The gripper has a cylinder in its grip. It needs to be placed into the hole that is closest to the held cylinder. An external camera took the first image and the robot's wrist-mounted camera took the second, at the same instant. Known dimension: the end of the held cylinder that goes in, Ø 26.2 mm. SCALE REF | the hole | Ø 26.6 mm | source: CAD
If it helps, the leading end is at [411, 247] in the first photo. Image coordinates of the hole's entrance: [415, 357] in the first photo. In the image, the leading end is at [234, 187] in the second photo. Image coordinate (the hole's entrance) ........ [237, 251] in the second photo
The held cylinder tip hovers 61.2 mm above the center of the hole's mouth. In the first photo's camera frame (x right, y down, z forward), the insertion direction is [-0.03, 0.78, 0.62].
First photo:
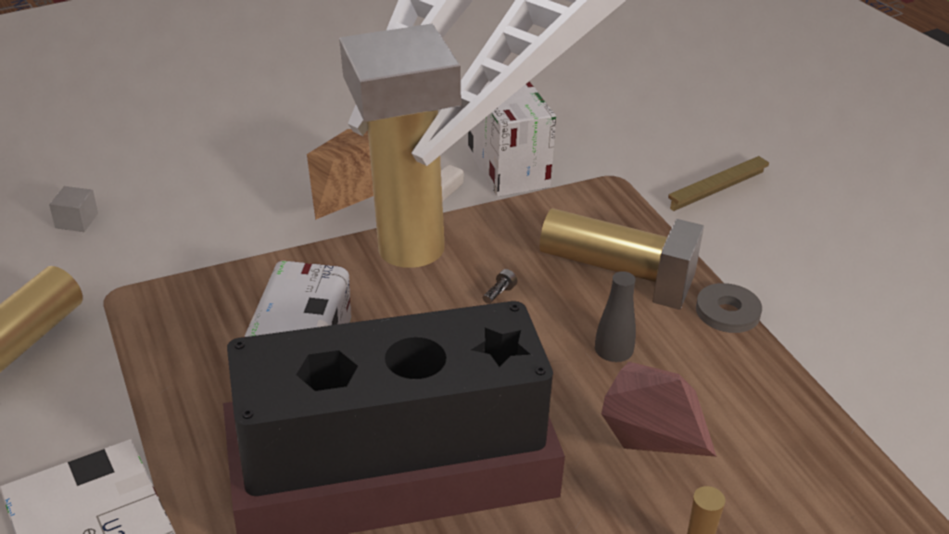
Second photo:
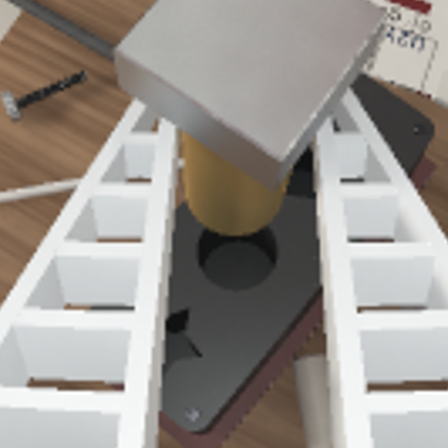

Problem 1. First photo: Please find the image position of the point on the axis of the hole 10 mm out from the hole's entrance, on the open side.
[415, 340]
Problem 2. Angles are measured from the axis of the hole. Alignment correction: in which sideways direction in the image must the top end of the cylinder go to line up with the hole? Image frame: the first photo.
Right
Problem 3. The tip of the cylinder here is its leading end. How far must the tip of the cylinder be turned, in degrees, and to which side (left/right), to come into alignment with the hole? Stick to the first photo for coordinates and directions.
3 degrees, left
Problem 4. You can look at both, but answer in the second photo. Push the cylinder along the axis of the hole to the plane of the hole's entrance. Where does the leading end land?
[236, 244]
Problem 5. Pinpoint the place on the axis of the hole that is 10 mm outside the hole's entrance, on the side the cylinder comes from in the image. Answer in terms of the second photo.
[236, 243]
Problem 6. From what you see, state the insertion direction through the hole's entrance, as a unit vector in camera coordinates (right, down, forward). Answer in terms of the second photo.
[0.02, 0.42, 0.91]
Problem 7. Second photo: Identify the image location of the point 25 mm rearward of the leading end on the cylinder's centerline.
[238, 153]
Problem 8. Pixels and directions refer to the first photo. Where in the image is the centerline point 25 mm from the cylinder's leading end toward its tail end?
[408, 194]
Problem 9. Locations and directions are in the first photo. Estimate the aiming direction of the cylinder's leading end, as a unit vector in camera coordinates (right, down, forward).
[0.02, 0.79, 0.61]
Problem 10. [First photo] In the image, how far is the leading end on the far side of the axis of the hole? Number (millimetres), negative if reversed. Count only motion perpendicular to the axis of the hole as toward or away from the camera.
-2
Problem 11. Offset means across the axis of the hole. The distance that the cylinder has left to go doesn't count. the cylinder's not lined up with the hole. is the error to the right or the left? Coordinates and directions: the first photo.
to the left
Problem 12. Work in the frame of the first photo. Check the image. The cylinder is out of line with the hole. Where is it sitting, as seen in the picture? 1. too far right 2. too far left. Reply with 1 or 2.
2
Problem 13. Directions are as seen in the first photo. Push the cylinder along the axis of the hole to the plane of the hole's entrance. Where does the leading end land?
[412, 360]
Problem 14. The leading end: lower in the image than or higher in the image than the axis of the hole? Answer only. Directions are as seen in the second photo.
higher
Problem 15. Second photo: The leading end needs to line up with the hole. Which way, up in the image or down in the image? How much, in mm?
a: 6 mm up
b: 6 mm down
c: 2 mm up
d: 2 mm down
d
